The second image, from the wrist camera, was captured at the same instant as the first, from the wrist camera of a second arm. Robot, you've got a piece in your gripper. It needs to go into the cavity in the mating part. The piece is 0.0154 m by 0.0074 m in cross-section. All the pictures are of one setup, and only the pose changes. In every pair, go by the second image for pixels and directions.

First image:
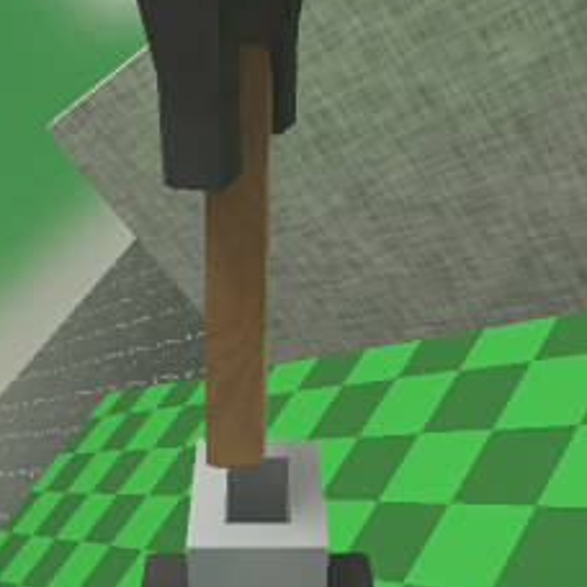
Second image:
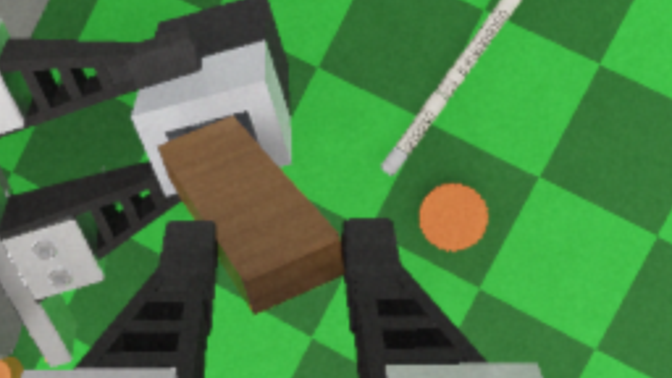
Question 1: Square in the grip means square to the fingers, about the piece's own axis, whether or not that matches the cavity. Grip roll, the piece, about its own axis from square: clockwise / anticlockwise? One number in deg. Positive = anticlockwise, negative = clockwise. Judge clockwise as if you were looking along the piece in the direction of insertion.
14.1
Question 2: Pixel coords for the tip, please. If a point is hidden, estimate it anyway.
(199, 146)
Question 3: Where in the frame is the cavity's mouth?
(213, 140)
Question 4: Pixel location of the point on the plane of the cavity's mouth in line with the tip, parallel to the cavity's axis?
(201, 130)
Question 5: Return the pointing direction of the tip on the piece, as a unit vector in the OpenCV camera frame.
[-0.37, -0.45, 0.81]

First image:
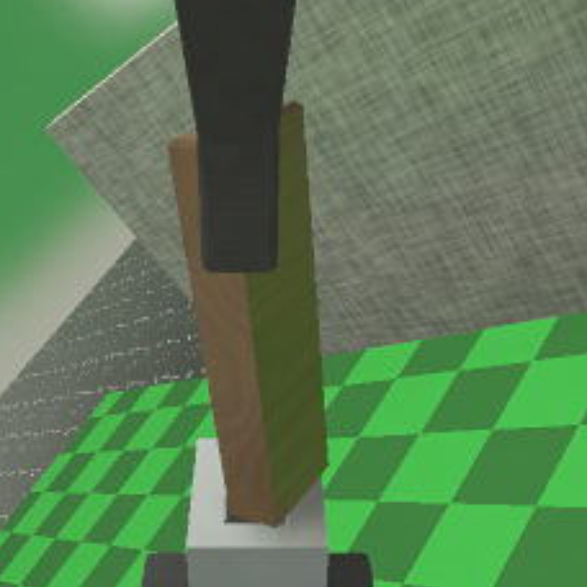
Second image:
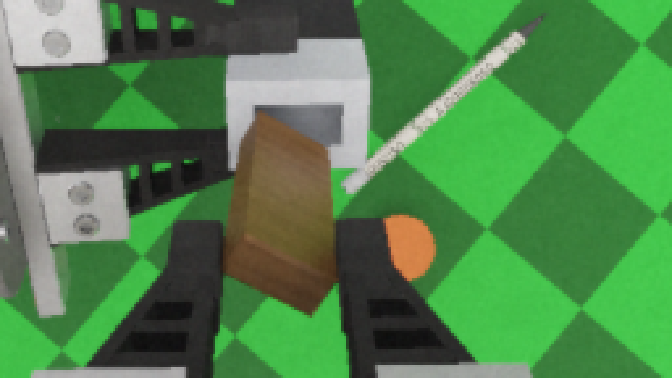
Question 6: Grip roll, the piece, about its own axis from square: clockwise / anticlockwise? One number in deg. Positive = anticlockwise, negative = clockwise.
-30.8
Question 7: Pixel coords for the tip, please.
(284, 143)
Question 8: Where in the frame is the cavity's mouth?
(298, 125)
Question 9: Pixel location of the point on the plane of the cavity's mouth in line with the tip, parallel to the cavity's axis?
(284, 141)
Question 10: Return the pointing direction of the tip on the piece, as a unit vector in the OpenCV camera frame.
[0.02, -0.47, 0.88]

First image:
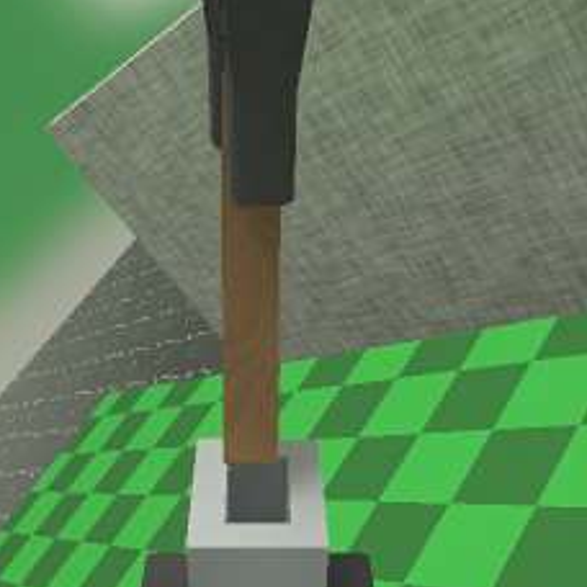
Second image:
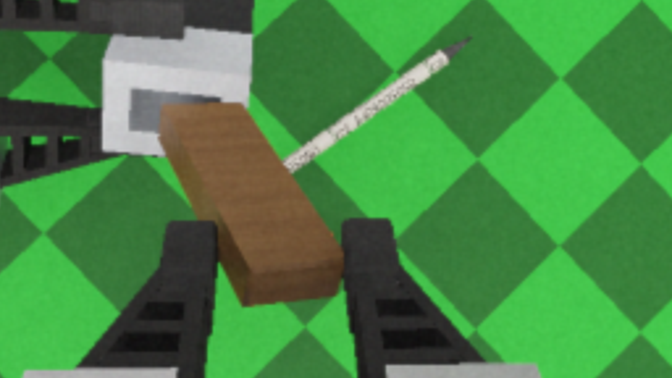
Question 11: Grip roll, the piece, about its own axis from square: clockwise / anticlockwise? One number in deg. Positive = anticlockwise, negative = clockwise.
-10.7
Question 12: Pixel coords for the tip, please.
(199, 119)
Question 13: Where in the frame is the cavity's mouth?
(174, 114)
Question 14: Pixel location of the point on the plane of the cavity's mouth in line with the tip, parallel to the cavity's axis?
(200, 112)
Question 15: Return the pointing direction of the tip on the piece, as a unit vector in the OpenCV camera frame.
[-0.36, -0.57, 0.74]

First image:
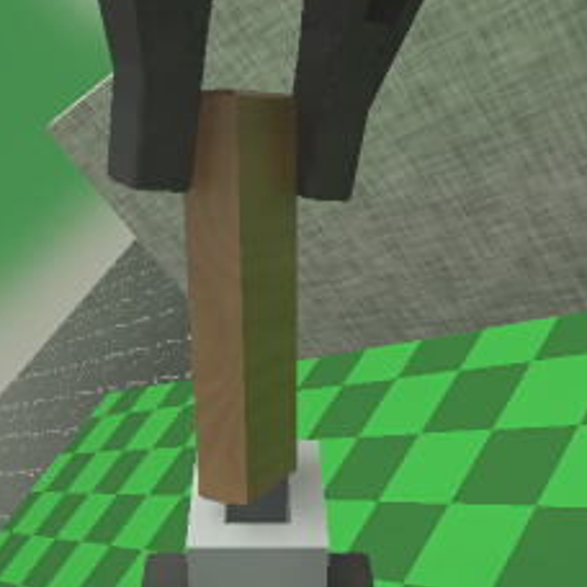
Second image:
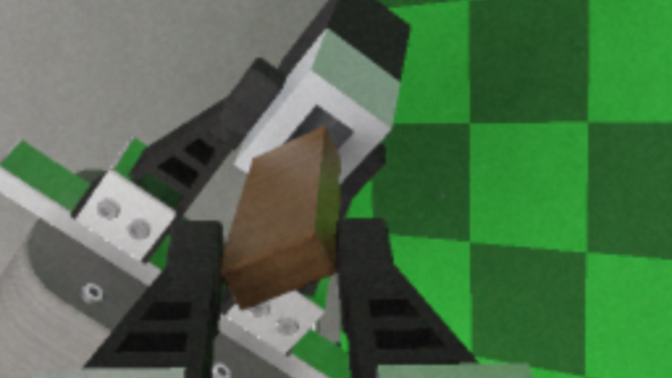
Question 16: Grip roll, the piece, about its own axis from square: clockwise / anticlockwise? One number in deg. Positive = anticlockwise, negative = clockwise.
25.8
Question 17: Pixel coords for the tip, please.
(296, 157)
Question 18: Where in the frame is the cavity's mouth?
(310, 147)
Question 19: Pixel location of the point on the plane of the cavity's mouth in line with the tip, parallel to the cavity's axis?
(298, 152)
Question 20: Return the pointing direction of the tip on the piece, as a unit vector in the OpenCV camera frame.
[0.07, -0.40, 0.91]

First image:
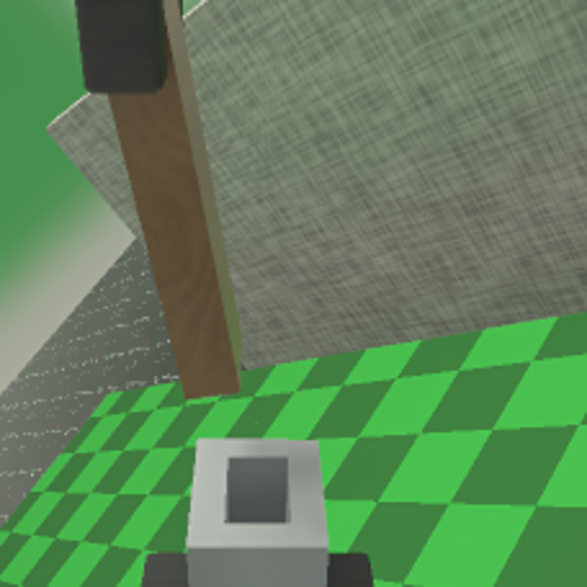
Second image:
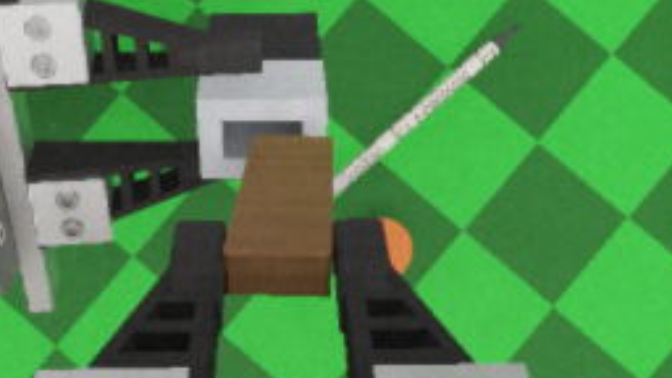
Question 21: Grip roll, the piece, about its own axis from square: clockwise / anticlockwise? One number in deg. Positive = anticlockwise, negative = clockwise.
-0.3
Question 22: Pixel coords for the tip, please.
(293, 152)
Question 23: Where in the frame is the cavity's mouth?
(262, 139)
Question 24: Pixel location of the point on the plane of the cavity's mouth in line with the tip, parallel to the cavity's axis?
(291, 114)
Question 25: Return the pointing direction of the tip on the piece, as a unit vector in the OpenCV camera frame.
[0.05, -0.43, 0.90]

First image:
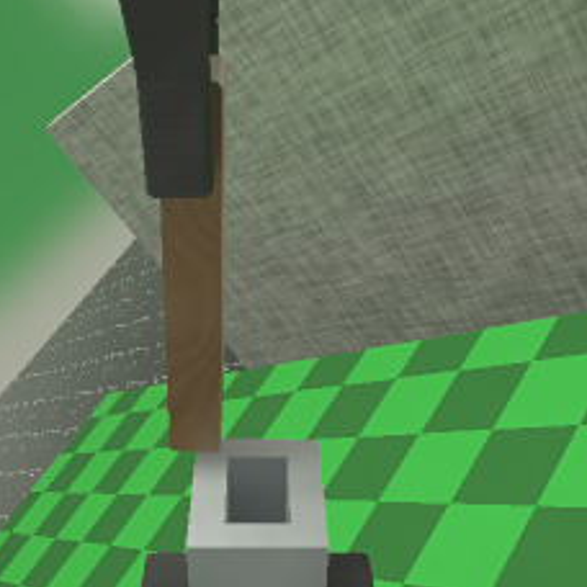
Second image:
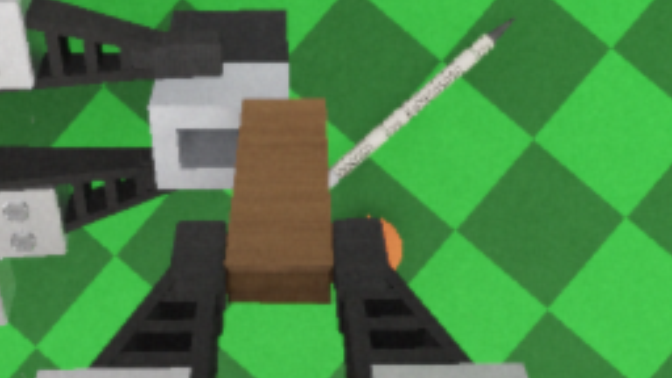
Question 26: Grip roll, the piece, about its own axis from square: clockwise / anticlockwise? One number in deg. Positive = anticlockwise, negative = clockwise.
0.0
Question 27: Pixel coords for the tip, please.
(284, 113)
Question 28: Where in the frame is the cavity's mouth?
(221, 148)
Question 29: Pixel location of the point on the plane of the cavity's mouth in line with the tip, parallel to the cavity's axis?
(284, 106)
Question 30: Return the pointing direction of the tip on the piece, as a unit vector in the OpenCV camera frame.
[0.01, -0.61, 0.79]
